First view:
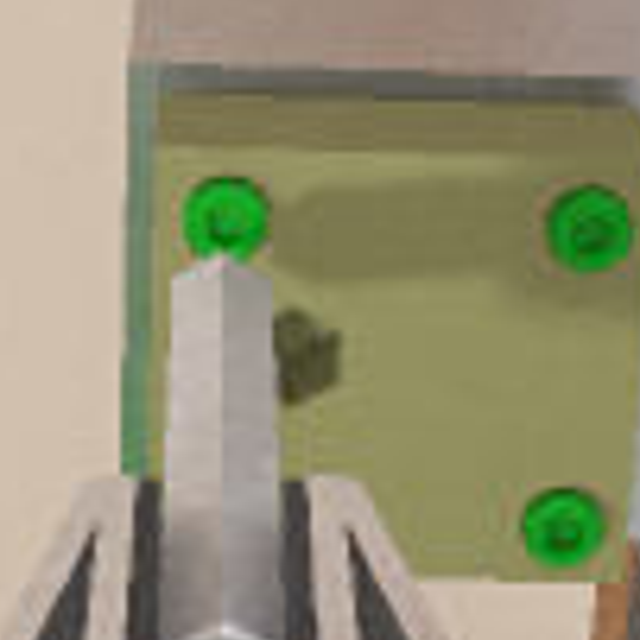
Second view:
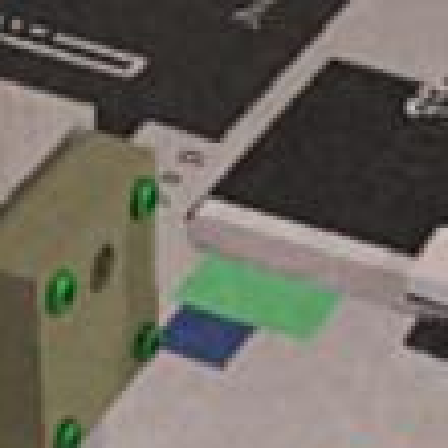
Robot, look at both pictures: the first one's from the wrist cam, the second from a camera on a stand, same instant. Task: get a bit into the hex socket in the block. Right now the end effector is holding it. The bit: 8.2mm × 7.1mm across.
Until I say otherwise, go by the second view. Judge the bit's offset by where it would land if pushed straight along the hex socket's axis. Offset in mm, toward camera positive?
-4 mm
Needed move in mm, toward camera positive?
4 mm
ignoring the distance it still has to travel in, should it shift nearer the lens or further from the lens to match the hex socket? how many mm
nearer the lens, 4 mm
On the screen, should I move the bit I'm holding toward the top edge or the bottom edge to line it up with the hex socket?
bottom
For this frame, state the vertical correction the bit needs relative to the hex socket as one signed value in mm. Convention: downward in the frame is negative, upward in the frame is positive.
-11 mm
